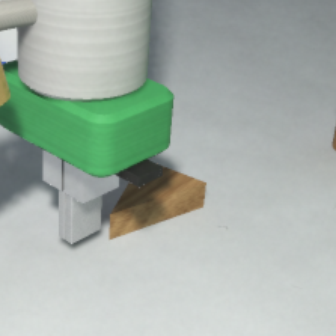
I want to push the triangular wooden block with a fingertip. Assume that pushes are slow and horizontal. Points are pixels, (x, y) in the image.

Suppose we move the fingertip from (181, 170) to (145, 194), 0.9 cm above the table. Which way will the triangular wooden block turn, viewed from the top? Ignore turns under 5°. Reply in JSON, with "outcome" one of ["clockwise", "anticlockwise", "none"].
{"outcome": "anticlockwise"}
